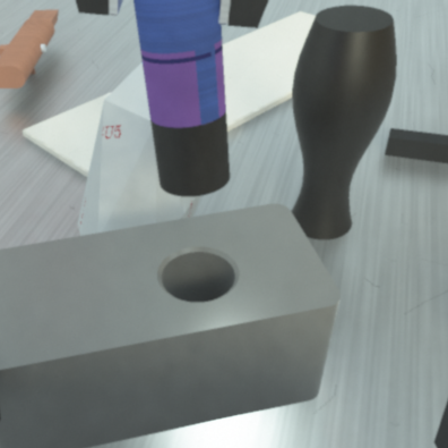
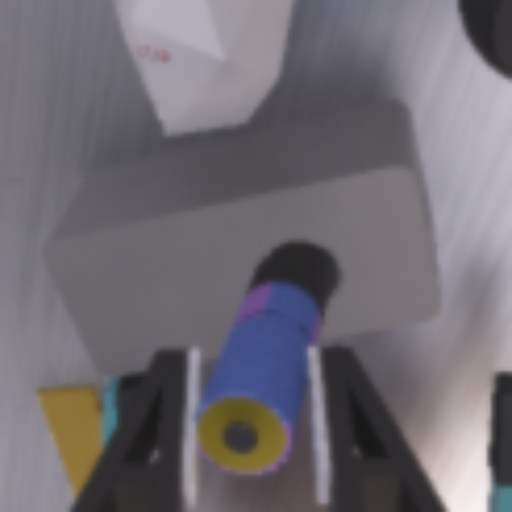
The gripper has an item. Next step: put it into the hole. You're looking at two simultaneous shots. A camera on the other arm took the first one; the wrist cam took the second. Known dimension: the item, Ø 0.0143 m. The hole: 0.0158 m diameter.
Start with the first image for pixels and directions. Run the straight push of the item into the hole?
Not yet. Tilt the item's tail end 4° right and 7° closer to the camera, pivoting on its tip. Shift the item 8.7 mm closer to the camera. Then slide it straight in.

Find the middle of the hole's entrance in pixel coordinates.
(198, 273)

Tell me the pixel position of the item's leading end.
(194, 181)

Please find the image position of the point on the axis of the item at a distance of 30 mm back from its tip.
(178, 20)

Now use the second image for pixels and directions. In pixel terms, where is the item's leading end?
(291, 285)

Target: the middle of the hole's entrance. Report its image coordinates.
(299, 277)

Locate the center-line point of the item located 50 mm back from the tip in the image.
(241, 435)

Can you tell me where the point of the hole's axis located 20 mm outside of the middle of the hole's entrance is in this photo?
(292, 333)

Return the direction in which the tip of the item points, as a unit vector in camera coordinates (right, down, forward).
[0.17, -0.51, 0.84]

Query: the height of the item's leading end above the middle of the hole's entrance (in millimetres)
17.2 mm

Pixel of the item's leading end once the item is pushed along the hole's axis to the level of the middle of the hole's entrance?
(297, 239)

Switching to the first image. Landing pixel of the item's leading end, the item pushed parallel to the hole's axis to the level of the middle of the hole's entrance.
(196, 246)

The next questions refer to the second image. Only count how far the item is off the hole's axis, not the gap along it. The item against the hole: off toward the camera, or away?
toward the camera

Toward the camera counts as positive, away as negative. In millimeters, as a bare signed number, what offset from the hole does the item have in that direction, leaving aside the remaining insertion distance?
8.6

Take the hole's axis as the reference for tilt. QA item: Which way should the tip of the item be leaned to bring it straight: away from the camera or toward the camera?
The tip should be leaned 6° toward the camera.

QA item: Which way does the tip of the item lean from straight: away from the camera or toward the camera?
The tip leans 6° away from the camera.
